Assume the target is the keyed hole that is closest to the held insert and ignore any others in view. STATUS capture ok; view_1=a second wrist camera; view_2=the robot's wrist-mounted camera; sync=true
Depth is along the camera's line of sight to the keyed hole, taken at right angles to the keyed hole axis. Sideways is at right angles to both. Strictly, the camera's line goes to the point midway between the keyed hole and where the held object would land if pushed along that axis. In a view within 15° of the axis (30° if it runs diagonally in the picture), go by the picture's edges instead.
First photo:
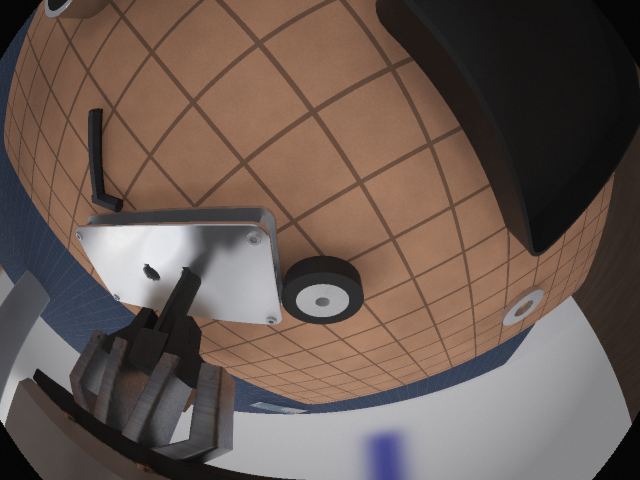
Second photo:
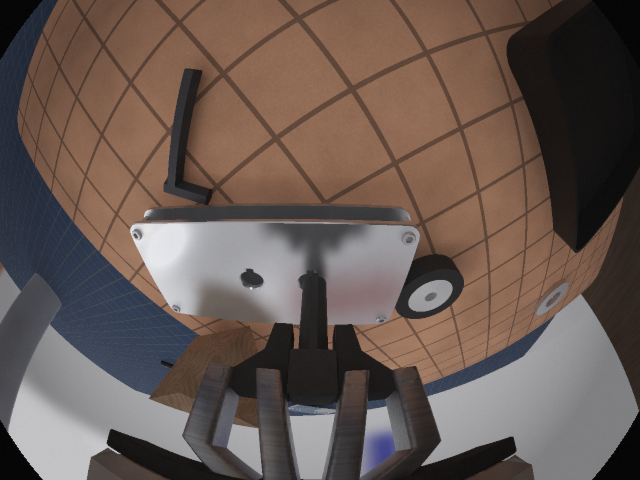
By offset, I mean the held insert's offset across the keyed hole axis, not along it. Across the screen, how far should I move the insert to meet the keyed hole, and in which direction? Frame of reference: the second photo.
1.6 mm to the left
